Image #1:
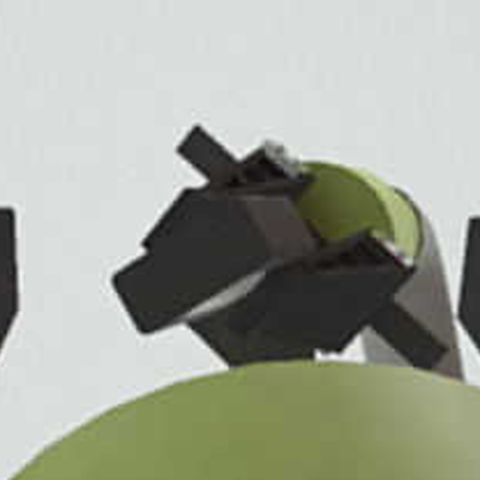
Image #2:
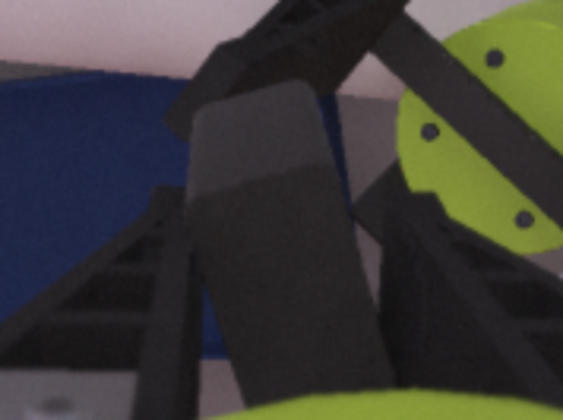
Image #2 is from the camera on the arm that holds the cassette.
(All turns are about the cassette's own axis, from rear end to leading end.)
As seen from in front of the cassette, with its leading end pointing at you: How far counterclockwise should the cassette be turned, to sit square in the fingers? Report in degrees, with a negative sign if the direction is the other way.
18
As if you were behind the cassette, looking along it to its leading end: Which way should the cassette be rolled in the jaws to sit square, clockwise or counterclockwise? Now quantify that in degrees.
Clockwise, 18°
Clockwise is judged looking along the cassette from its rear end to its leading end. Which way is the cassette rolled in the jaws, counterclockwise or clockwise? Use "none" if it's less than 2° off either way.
Counterclockwise
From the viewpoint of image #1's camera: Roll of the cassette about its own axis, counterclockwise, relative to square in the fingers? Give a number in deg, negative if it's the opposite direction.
-18
